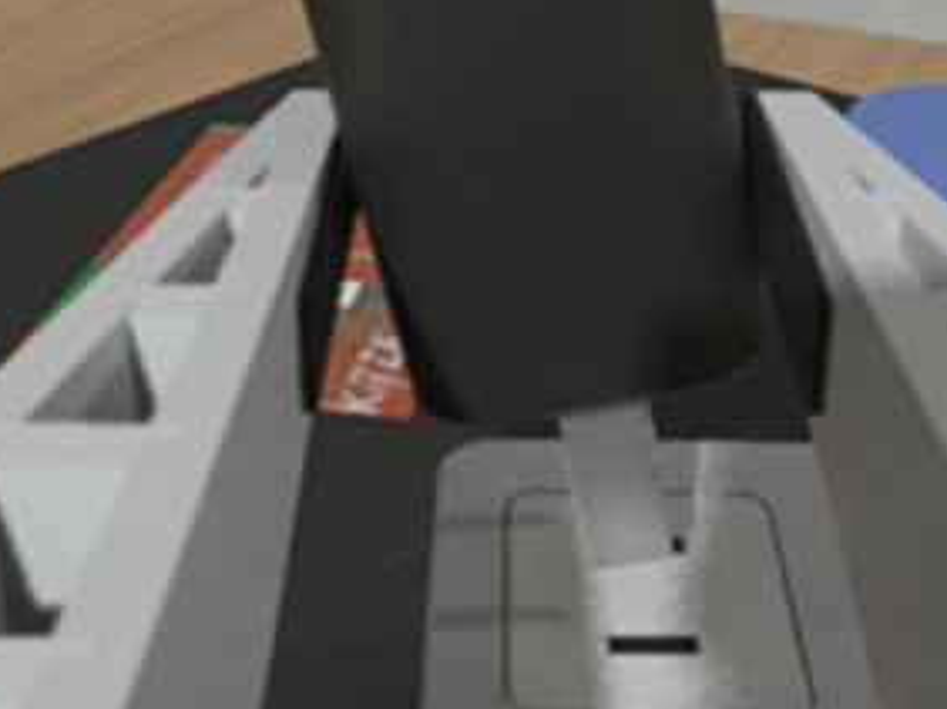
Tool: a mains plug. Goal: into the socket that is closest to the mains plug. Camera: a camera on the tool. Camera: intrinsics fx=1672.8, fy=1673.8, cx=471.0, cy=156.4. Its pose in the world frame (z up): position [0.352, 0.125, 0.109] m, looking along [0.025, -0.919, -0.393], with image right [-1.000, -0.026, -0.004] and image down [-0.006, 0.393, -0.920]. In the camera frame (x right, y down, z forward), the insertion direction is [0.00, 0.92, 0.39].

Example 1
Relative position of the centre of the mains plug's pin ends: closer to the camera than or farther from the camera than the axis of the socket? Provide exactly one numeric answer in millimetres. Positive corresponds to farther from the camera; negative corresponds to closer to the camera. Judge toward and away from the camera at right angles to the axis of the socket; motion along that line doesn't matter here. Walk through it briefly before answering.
Leading end at [629, 512], socket at [647, 593]
Gap along the axis ≈ 4.4 mm
Pushed straight in, it lands at [627, 556]
Its miss has a component of 36.0 px farther from the camera
Scale that way ≈ 7.49 px/mm
Offset = 36.0 / 7.49 = 4.8 mm
Final answer: 4.8
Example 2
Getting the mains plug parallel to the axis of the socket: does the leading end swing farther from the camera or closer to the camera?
closer
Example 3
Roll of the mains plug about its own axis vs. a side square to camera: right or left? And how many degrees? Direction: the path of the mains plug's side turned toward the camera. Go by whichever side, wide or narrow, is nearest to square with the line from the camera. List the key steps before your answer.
Across its leading end, its midline runs from [592, 519] to [667, 506]
Square to the camera, that would run from [592, 520] to [666, 504]
So it's rolled about 4° left
Final answer: 4° left
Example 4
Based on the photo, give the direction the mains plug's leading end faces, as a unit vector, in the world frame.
[-0.21, -0.02, -0.98]
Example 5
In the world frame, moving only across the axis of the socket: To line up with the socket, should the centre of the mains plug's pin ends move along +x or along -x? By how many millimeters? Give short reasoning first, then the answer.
Move right ≈ 1.7 mm, along [-1.00, 0.09, 0.00]
Move farther from the camera ≈ -4.8 mm, along [-0.09, -1.00, 0.00]
x: 1.7 × -1.0 + -4.8 × -0.09 = -1.3 mm
Final answer: 1.3 mm -x
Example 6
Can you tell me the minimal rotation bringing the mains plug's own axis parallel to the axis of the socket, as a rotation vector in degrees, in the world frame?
[1, -12, 0]
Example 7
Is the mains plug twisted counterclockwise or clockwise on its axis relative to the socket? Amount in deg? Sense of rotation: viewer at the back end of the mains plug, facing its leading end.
0°
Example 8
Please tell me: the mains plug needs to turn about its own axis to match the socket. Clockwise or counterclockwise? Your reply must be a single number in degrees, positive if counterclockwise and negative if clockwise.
0
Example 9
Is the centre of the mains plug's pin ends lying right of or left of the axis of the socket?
left
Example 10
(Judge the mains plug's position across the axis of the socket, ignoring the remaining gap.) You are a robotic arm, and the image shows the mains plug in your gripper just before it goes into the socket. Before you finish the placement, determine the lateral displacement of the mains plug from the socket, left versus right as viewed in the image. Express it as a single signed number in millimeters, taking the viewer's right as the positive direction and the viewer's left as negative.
-1.7 mm
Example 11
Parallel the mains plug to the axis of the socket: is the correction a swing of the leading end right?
no
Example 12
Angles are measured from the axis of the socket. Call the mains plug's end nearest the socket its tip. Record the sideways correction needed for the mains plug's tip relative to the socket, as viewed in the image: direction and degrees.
Left, 12°
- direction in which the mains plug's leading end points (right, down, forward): [0.22, 0.89, 0.40]
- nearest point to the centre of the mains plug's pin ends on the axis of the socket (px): [649, 549]
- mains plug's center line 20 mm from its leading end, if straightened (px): [637, 299]
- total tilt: 12°
